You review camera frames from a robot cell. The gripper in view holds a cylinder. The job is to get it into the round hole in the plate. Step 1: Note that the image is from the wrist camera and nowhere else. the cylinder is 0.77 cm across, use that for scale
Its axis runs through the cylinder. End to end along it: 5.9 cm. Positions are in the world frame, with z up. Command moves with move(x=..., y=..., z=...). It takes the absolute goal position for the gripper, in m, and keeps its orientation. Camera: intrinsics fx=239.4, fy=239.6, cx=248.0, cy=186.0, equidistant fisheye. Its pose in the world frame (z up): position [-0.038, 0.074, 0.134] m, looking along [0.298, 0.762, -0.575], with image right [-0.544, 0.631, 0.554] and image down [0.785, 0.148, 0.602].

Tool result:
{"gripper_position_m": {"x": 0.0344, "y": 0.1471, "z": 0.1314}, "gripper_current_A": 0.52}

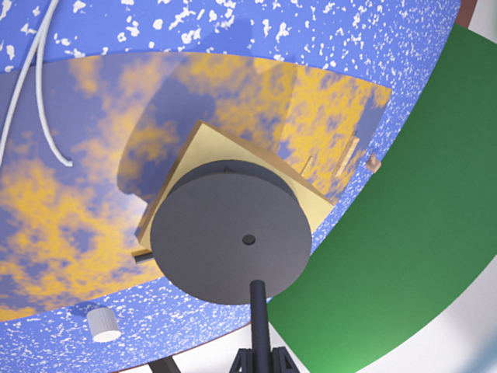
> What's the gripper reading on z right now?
0.1314 m
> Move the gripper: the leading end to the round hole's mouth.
move(x=0.0366, y=0.1714, z=0.0987)
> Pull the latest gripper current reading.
0.52 A
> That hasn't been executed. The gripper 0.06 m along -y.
move(x=0.0344, y=0.0871, z=0.1314)
